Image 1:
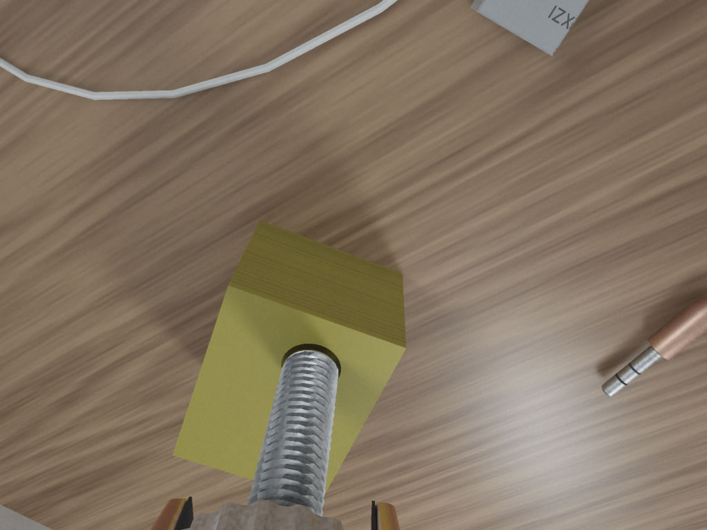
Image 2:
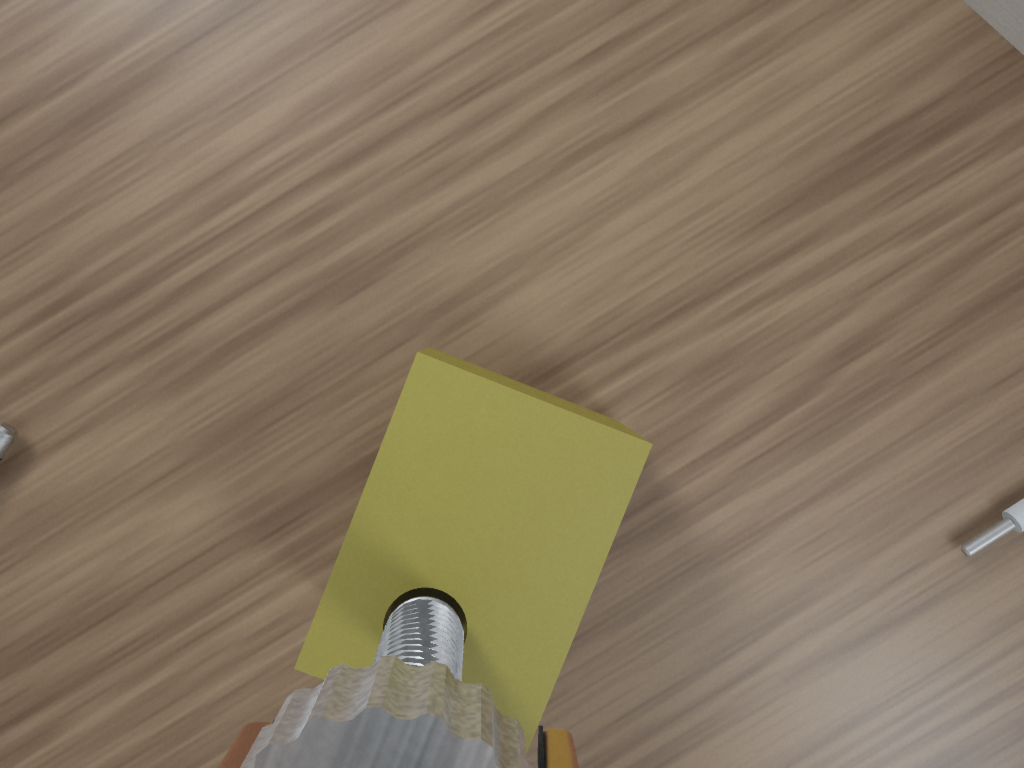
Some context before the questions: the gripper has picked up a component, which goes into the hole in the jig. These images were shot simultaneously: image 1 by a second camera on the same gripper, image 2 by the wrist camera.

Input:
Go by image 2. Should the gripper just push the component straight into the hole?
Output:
Yes. It's lined up and straight, so guide it straight in.
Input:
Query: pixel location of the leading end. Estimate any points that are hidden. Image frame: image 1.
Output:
[310, 370]
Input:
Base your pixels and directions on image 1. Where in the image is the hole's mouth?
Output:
[311, 367]
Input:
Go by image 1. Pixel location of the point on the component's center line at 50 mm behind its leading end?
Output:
[288, 491]
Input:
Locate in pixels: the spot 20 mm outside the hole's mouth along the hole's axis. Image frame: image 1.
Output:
[303, 408]
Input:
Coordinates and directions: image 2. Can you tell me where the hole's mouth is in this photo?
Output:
[425, 628]
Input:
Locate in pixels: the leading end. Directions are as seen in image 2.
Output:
[424, 633]
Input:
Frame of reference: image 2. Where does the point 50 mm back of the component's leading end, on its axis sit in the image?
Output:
[405, 734]
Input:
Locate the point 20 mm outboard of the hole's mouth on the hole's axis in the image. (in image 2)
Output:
[419, 661]
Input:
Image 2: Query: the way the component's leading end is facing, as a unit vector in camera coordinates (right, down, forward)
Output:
[-0.04, -0.07, 1.00]
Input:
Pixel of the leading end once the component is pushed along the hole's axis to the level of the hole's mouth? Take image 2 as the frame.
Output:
[425, 630]
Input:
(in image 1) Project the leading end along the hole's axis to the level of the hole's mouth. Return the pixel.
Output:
[311, 367]
